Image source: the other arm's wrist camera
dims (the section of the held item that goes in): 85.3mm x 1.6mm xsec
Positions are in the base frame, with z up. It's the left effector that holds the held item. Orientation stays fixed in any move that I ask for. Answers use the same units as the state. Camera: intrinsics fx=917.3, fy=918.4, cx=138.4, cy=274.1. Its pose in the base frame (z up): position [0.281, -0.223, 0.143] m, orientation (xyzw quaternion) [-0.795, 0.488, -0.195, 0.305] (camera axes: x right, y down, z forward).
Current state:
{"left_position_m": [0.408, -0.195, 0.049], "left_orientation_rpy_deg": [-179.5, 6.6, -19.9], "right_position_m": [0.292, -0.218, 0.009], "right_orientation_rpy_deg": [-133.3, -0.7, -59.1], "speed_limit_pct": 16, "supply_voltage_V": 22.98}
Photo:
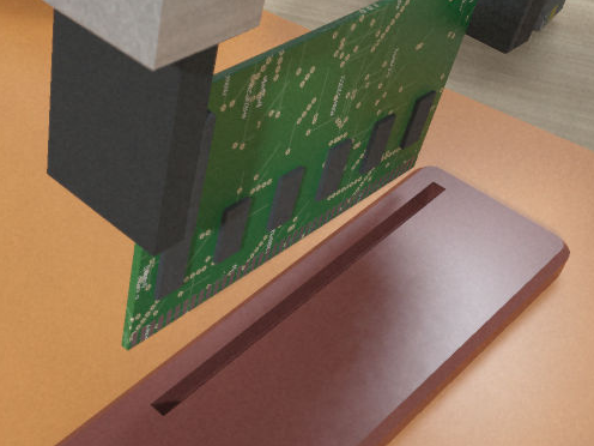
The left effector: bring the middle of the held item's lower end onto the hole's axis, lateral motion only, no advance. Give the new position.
[0.410, -0.202, 0.049]

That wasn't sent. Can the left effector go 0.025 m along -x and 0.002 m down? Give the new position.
[0.383, -0.195, 0.047]
